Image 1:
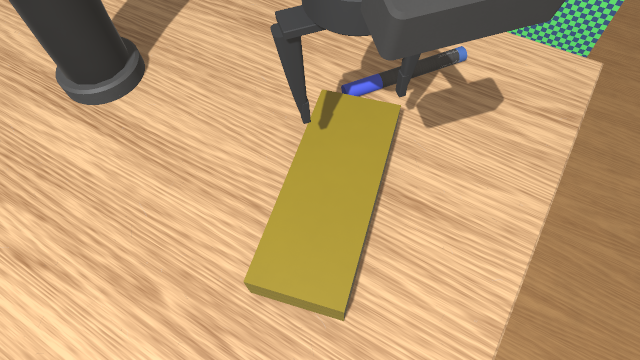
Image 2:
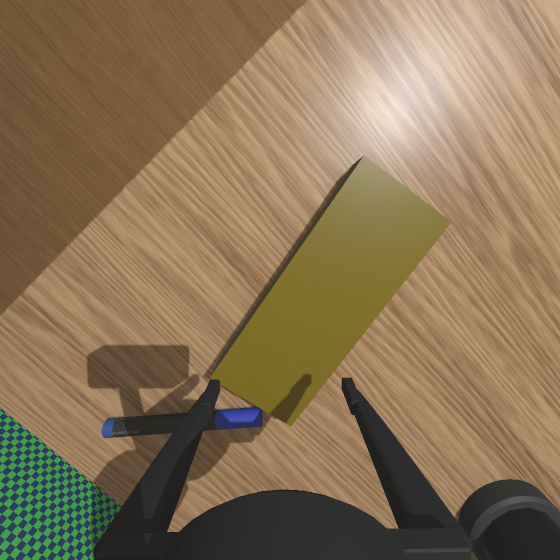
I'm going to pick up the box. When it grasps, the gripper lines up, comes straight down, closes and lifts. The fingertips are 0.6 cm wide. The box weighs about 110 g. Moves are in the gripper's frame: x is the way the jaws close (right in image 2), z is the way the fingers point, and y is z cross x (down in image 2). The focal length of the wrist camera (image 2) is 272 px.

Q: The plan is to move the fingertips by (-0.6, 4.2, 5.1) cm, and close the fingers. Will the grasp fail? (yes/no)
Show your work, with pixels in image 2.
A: Open fingertips: (229, 395) and (319, 394)
Their height above the table: 2.1 cm
Way in: clear.
The fingers overlap it by 0.8 cm from their tips.
They meet a corner or a slope.
That's too steep for friction to hold.
Answer: yes

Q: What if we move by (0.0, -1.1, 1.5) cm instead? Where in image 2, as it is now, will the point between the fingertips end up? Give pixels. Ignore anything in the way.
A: (280, 355)

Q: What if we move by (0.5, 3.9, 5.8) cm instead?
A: (286, 386)

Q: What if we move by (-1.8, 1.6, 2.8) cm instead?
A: (256, 382)

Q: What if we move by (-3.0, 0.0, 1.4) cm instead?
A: (235, 373)
